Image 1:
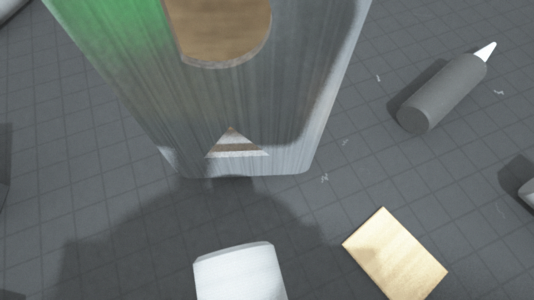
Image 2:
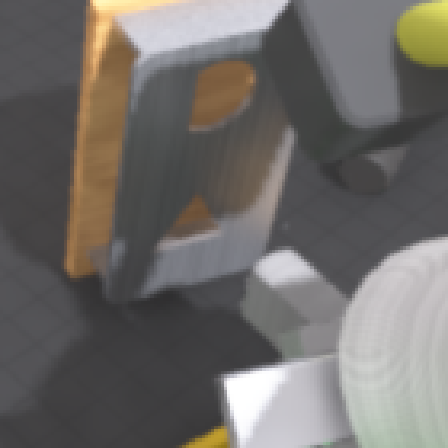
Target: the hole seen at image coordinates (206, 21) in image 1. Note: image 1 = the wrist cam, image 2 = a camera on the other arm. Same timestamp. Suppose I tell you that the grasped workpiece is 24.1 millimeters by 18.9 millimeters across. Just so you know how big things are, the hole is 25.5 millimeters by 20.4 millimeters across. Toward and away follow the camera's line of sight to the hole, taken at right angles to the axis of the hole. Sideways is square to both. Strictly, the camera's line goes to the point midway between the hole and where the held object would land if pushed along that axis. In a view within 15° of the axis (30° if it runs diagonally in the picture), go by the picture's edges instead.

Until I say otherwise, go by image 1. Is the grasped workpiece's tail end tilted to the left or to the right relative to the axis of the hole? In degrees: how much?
12° right

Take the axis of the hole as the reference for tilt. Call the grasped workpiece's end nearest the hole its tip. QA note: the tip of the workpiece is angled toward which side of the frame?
Left

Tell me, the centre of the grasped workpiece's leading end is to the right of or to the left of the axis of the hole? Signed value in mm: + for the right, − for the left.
+7

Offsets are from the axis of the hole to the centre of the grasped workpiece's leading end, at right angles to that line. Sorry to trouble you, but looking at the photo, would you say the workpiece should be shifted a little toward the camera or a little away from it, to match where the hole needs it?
toward

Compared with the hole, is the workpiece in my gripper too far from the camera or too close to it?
It's too far from the camera.
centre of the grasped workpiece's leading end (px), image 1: (228, 253)
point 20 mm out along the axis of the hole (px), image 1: (200, 105)
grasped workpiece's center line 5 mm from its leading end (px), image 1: (231, 274)
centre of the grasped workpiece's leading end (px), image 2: (261, 279)
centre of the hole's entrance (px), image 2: (217, 96)
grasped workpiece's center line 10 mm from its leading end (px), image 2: (285, 301)
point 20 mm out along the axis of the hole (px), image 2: (252, 138)
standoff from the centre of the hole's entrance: 39 mm
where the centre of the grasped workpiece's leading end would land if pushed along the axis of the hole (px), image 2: (197, 194)
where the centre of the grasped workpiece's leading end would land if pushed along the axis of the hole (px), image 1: (230, 127)

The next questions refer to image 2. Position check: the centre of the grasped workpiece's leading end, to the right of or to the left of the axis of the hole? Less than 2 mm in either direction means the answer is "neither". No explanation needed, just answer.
left
